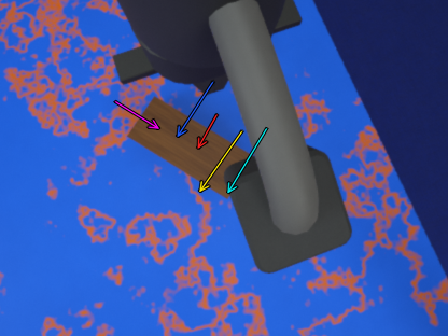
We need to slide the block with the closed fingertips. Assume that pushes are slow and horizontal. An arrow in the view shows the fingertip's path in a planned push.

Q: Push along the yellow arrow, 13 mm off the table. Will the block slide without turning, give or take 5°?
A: No

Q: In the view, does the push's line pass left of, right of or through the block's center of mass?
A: Right of it

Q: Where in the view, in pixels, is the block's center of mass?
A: [191, 148]

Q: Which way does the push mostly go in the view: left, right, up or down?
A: down

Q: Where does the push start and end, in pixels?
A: From [241, 131] to [200, 190]
